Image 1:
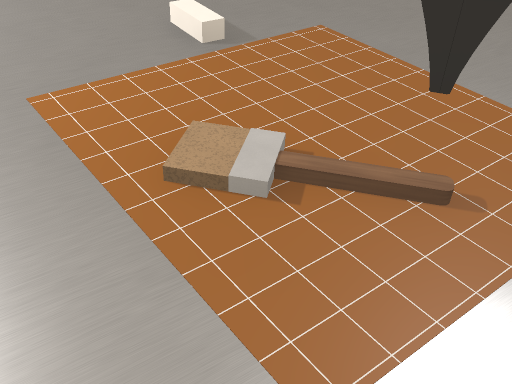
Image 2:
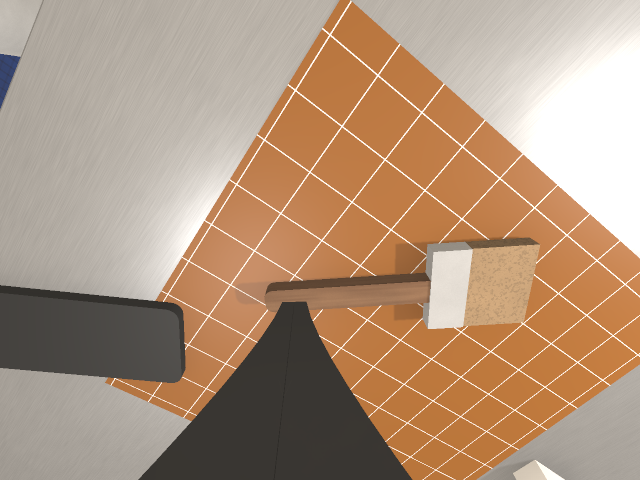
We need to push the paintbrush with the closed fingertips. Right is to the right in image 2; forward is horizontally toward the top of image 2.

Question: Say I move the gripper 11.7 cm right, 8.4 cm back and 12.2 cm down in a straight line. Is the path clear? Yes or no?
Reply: No
